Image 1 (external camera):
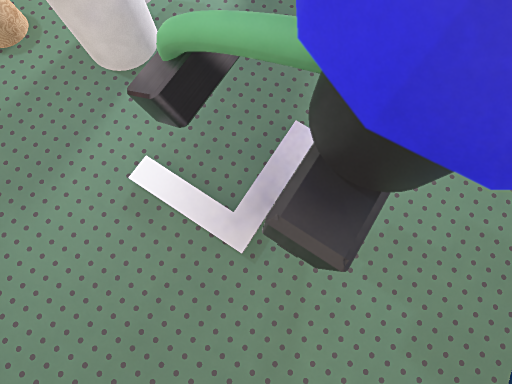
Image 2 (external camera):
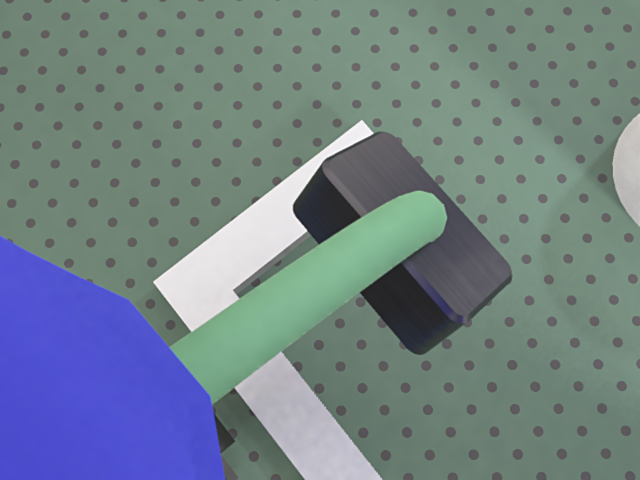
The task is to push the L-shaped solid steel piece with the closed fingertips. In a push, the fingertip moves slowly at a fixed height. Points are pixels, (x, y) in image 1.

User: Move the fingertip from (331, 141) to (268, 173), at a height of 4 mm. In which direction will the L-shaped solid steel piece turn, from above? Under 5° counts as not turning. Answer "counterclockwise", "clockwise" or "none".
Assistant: counterclockwise
